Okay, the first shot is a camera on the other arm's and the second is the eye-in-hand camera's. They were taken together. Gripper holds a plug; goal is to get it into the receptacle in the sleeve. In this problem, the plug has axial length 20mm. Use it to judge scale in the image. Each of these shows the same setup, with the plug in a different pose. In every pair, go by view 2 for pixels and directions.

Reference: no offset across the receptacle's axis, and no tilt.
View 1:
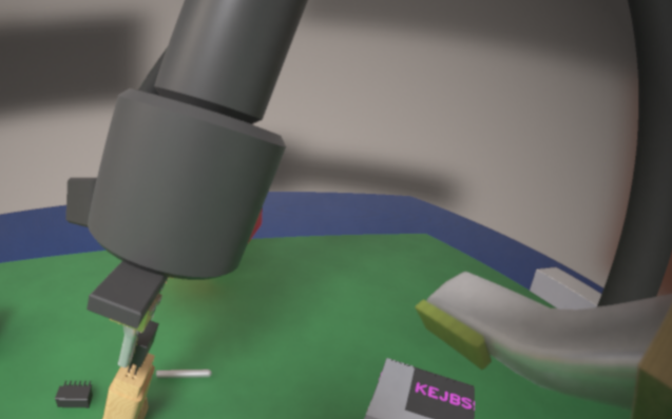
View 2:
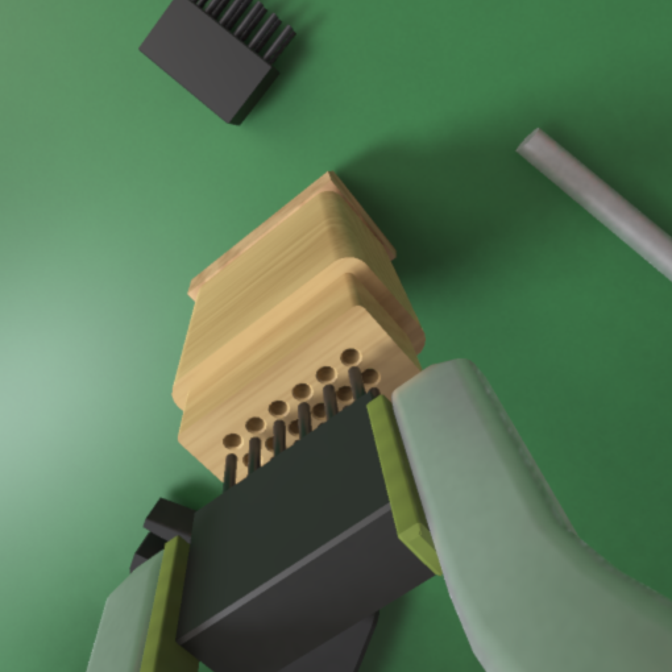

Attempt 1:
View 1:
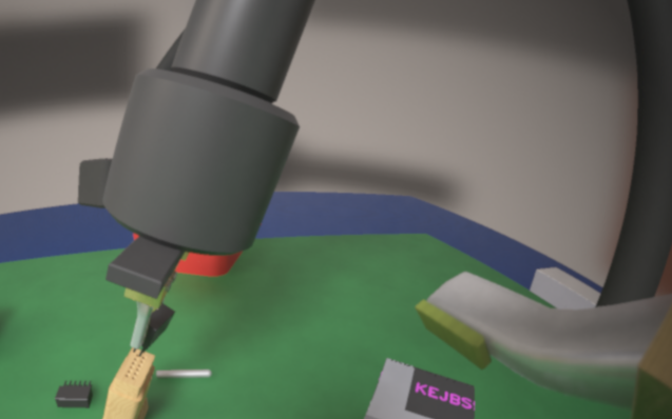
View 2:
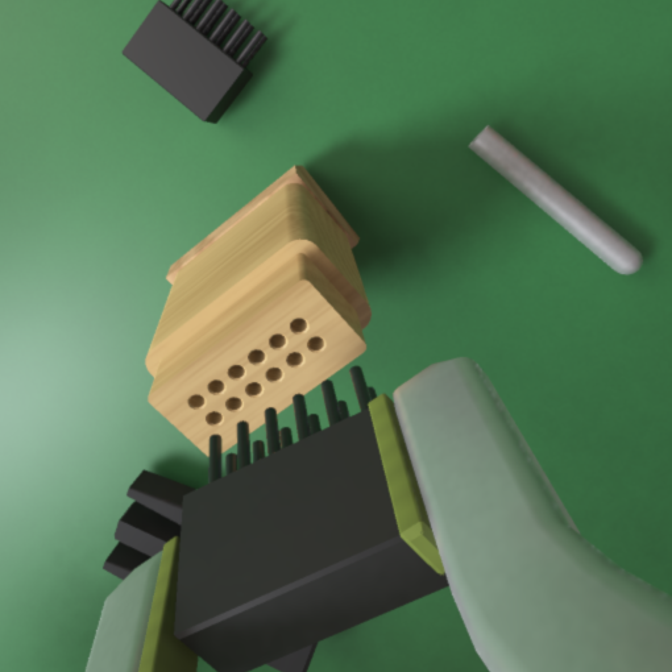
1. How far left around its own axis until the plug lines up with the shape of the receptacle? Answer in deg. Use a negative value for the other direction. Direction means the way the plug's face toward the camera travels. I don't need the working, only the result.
11.1
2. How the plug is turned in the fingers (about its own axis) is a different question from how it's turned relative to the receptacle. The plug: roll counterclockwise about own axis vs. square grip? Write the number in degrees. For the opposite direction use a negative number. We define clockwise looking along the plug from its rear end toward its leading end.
-11.0
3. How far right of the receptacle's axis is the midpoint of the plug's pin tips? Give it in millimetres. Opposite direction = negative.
4
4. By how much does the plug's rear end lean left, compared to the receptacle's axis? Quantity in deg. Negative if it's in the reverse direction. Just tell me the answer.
-4.6
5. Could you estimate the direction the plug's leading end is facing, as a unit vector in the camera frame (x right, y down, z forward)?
[-0.10, -0.42, 0.90]

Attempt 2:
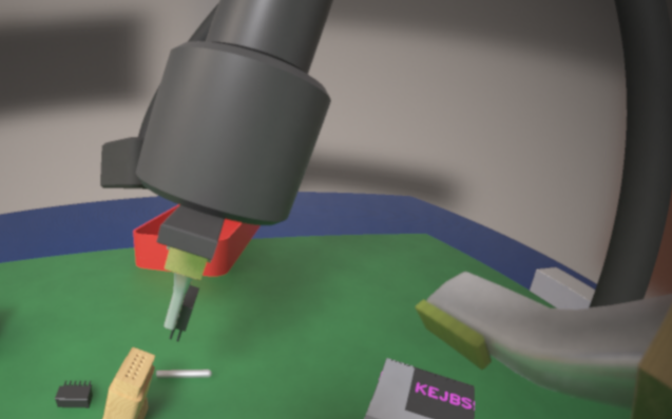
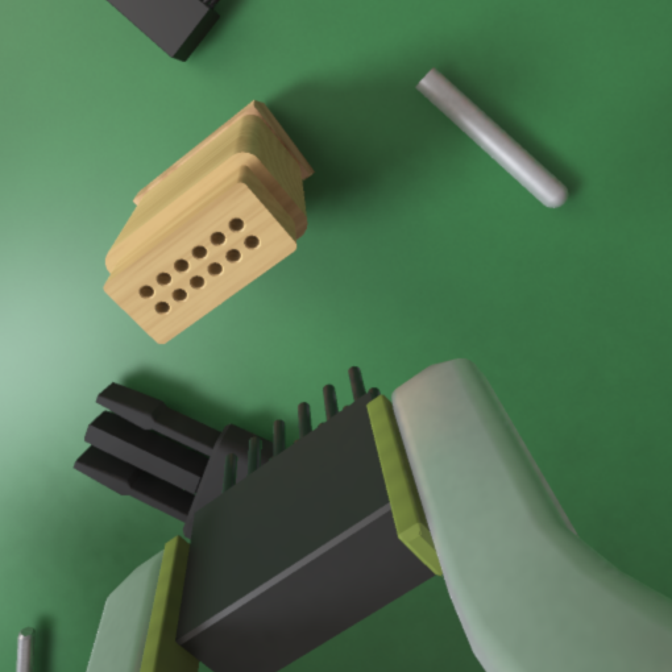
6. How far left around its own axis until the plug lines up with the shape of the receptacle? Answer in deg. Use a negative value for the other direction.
-1.6
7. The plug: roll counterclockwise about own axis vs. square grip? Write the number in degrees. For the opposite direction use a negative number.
0.0
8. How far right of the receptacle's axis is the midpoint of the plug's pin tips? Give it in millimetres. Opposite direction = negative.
15
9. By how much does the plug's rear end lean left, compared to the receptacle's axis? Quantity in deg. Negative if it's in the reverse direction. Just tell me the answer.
-0.1
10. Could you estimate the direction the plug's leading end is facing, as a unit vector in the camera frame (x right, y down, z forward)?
[-0.02, -0.31, 0.95]

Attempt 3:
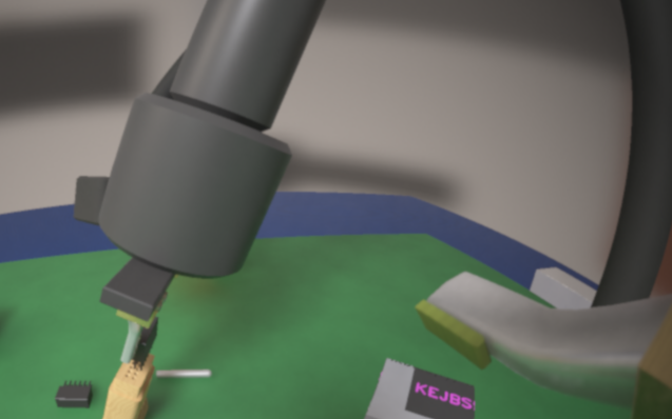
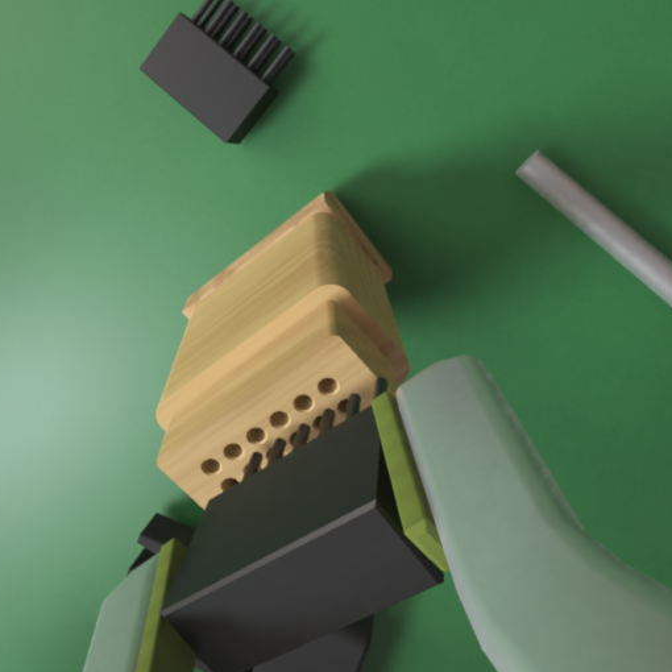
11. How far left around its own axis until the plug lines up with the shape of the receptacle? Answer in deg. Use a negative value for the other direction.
0.0
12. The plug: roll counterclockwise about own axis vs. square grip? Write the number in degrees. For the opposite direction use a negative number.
-0.7
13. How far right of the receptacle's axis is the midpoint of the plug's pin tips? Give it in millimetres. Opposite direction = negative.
5
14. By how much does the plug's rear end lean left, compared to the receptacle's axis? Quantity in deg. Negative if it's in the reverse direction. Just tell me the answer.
10.1
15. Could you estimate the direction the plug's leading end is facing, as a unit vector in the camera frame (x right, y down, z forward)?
[0.20, -0.25, 0.95]

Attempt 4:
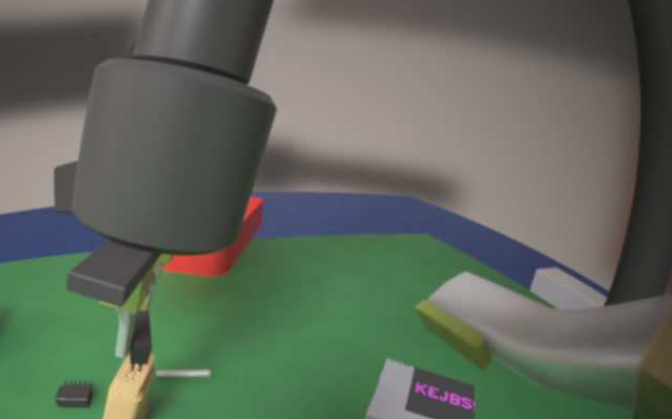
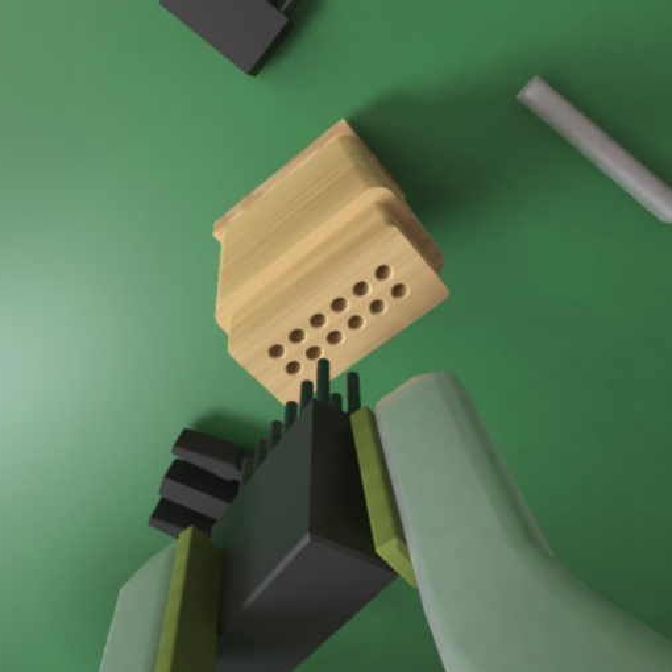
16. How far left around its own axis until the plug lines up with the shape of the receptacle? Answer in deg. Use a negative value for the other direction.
-22.6
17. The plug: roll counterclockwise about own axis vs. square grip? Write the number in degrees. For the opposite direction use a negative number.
22.6
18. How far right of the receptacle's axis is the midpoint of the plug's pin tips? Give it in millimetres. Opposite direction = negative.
-7
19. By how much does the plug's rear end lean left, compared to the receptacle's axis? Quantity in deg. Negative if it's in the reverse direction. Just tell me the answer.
8.6
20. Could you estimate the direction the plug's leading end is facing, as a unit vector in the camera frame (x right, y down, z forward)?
[0.07, -0.46, 0.89]

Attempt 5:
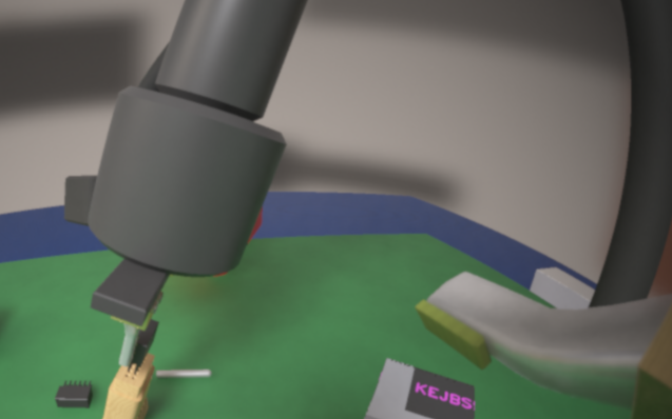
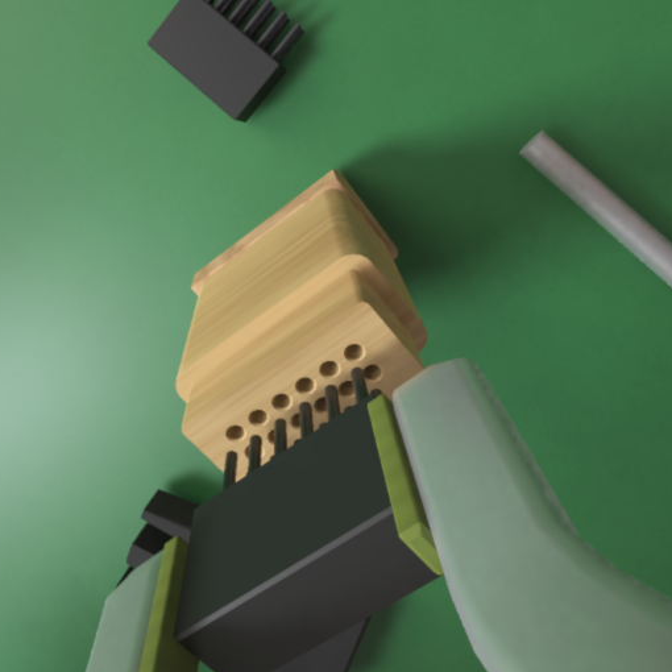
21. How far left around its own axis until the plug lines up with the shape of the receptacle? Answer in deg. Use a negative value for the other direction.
0.0
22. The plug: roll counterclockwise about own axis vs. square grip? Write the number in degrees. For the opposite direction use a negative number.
-1.3
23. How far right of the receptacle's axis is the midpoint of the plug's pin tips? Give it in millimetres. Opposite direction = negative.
0
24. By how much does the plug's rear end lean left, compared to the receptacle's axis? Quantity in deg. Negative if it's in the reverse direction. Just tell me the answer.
0.4
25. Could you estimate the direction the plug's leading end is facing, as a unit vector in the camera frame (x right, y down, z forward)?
[-0.01, -0.32, 0.95]
